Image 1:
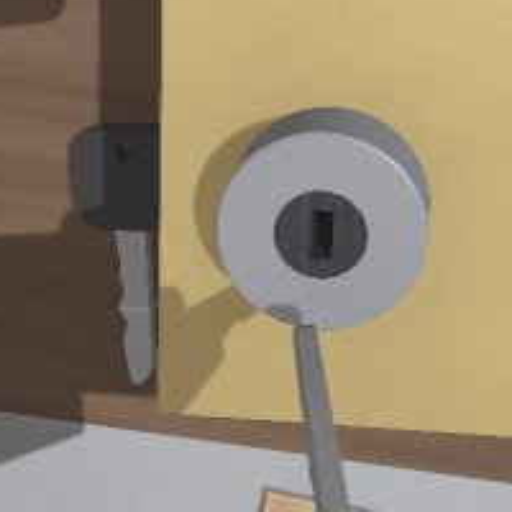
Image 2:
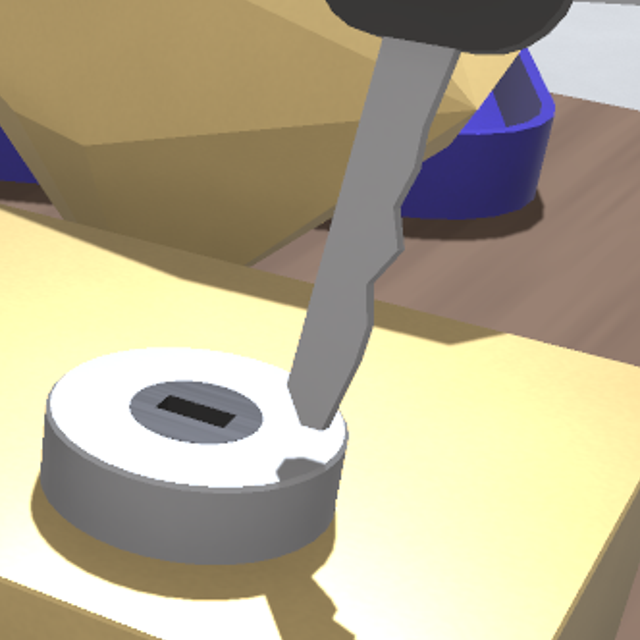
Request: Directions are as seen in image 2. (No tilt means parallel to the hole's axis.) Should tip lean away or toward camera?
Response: away

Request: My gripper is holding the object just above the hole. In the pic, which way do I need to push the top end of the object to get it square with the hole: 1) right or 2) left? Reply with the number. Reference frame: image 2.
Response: 2

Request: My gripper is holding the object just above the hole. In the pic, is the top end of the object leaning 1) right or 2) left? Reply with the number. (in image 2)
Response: 1

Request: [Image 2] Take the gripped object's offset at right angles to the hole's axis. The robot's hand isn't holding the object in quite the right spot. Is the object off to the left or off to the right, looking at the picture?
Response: It's off to the right.

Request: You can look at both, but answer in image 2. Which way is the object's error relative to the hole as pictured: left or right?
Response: Right

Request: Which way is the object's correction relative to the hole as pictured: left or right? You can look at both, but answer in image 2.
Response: Left

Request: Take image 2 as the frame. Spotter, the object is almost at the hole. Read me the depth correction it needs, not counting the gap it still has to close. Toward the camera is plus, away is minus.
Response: -5.0 mm
